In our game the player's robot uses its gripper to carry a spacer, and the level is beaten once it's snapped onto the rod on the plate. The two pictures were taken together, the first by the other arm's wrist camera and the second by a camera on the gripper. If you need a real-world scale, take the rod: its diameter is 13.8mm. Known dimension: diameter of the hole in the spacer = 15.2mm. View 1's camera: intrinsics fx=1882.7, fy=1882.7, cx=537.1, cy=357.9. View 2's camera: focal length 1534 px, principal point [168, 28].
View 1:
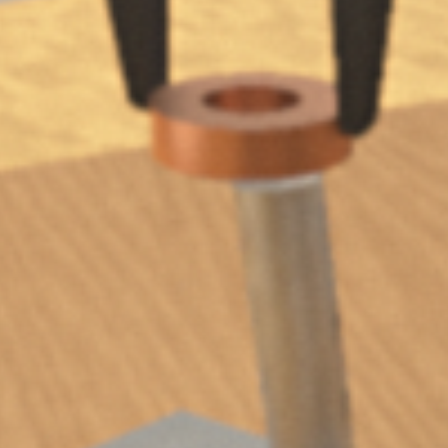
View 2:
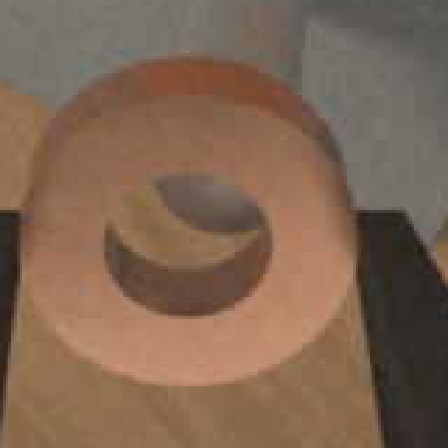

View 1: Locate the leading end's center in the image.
[253, 150]
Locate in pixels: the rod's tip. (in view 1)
[276, 178]
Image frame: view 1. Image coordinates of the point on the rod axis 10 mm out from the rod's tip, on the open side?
[268, 114]
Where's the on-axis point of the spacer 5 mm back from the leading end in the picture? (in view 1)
[252, 118]
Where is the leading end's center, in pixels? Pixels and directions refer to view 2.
[187, 201]
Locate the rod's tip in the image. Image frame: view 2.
[222, 173]
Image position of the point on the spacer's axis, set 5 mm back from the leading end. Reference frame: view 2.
[187, 229]
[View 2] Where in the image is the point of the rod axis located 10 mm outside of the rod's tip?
[213, 227]
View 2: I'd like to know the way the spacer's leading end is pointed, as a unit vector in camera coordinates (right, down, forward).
[0.00, -0.41, 0.91]
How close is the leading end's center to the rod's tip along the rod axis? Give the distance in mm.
4.5 mm
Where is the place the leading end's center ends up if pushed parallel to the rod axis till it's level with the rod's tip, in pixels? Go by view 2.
[191, 177]
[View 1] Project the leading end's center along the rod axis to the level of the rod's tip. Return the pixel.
[257, 179]
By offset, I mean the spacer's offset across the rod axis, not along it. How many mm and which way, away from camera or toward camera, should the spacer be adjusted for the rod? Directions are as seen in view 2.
1.1 mm toward the camera.
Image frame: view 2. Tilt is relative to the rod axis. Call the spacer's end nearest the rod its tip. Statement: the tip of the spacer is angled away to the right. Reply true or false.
false
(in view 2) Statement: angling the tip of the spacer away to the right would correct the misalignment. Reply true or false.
true
